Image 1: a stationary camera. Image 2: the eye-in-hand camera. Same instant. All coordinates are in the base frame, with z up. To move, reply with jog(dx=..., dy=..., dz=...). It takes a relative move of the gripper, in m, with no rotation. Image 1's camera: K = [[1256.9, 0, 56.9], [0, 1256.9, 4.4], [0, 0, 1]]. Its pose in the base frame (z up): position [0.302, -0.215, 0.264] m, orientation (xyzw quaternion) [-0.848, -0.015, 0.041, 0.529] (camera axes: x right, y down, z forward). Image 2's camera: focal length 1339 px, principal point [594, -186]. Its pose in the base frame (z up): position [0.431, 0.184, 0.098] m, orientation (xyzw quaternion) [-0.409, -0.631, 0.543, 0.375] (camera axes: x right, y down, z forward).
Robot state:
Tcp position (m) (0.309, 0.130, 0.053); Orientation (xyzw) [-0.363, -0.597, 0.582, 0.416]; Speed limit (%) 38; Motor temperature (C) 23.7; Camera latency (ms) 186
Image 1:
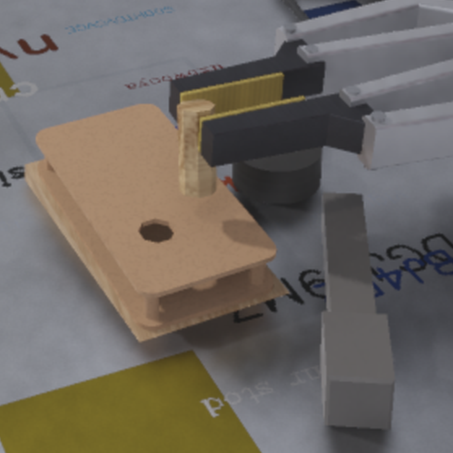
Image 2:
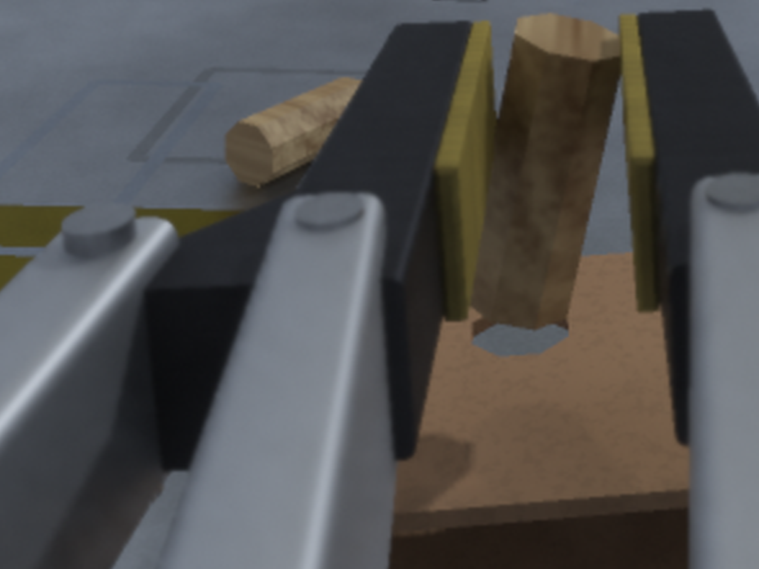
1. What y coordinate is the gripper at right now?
0.130 m
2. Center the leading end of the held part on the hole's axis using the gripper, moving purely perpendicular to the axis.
jog(dx=-0.013, dy=-0.007, dz=0.000)
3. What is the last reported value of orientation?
[-0.363, -0.597, 0.582, 0.416]
